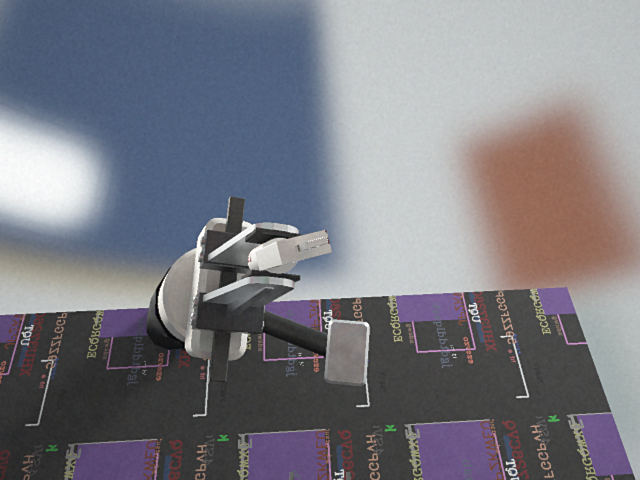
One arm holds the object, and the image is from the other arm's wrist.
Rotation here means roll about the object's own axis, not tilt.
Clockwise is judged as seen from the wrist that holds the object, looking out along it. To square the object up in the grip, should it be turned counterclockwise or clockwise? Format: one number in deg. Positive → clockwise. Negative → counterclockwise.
-21

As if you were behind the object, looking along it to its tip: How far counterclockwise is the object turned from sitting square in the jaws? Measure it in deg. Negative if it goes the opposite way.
-21
